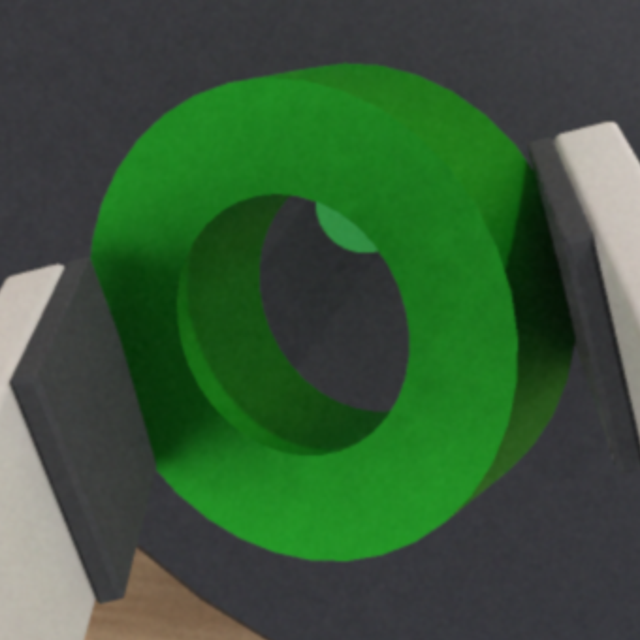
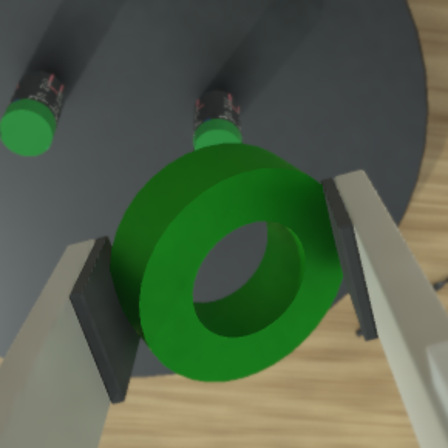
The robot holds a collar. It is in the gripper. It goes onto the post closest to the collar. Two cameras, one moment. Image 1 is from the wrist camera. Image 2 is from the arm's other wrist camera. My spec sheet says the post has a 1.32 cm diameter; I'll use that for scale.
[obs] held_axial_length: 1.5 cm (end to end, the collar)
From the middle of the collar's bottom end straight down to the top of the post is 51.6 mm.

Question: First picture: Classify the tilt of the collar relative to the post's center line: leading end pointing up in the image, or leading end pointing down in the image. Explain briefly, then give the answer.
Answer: Leading end at x=364, y=292
10 mm back along its center line: x=314, y=315
If it were straight, that would be at x=362, y=304
The difference has a component of 12.0 px down in the image
At about 10.47 px/mm, that's 12.0 / 10.47 = 1.1 mm
Its rear end leans asin(1.1 / 10) = 6° that way, so its leading end points up in the image
Answer: Up
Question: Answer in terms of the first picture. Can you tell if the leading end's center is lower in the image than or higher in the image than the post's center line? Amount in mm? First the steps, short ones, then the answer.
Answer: Leading end at x=364, y=292, post at x=365, y=203
Gap along the axis ≈ 51.6 mm
Pushed straight on, it lands at x=374, y=247
Its miss has a component of 44.0 px down in the image
Scale that way ≈ 7.48 px/mm
Offset = 44.0 / 7.48 = 5.9 mm
Answer: Lower, 5.9 mm
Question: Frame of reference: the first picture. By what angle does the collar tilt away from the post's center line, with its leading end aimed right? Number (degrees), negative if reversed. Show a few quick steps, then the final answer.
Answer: Leading end at x=364, y=292
10 mm back along its center line: x=314, y=315
If it were straight, that would be at x=362, y=304
The difference has a component of 47.8 px left
At about 10.58 px/mm, that's 47.8 / 10.58 = 4.5 mm
Its rear end leans asin(4.5 / 10) = 27° that way, so its leading end points right
Answer: 27
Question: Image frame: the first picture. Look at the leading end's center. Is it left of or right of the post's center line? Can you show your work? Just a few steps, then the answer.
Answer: Leading end at x=364, y=292, post at x=365, y=203
Gap along the axis ≈ 51.6 mm
Pushed straight on, it lands at x=374, y=247
Its miss has a component of 9.1 px right
Scale that way ≈ 7.5 px/mm
Offset = 9.1 / 7.5 = 1.2 mm
Answer: Right
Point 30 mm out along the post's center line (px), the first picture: x=358, y=219
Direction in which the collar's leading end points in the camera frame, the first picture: [0.43, -0.23, 0.87]
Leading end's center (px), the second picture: x=215, y=249
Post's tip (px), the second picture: x=218, y=152
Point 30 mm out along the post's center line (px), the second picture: x=220, y=214
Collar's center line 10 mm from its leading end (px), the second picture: x=239, y=270
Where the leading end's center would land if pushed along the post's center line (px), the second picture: x=212, y=132
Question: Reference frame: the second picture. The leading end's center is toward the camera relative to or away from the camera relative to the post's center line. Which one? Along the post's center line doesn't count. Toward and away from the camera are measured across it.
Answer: Toward
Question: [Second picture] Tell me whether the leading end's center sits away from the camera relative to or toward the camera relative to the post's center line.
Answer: Toward
